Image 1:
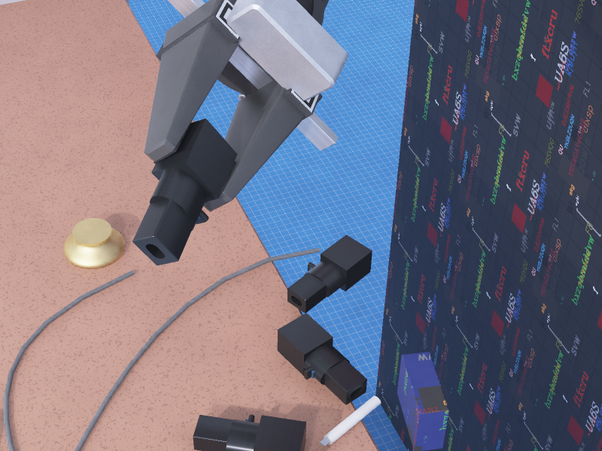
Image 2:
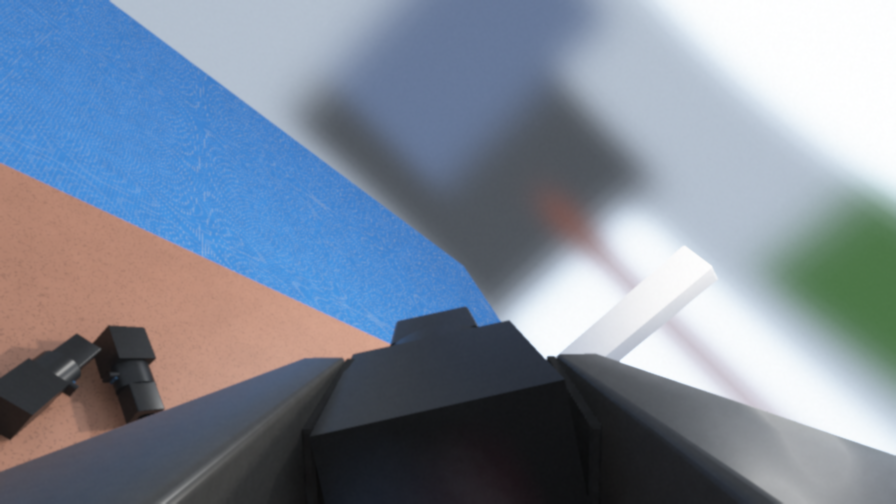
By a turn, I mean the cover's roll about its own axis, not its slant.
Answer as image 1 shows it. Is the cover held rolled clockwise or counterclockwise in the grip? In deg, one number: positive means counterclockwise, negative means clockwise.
-11

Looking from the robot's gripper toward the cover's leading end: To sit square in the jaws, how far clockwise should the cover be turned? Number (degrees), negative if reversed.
11

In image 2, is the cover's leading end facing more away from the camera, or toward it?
away

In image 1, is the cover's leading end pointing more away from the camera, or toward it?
toward

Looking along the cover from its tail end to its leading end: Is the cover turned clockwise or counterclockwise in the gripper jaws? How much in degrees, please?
counterclockwise, 11°
